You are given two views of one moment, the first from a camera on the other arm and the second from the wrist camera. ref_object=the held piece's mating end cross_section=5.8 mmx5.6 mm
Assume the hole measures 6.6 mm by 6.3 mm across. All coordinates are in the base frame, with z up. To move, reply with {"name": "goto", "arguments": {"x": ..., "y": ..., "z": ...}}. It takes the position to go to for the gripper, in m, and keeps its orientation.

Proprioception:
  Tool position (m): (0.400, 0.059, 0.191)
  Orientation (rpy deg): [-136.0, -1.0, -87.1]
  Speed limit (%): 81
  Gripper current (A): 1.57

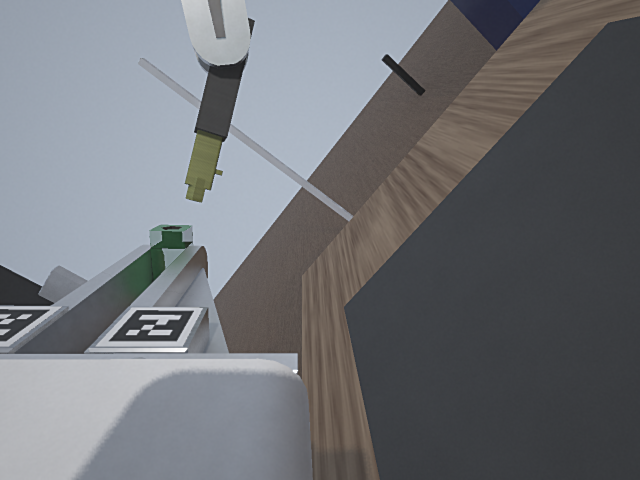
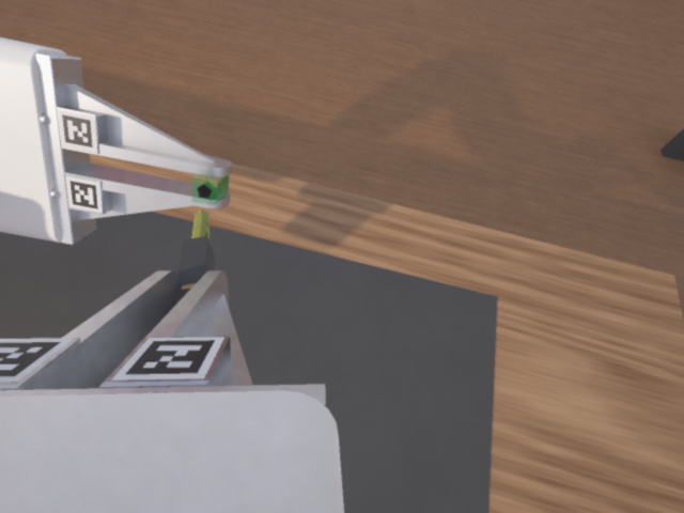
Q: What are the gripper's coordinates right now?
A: (0.400, 0.059, 0.191)
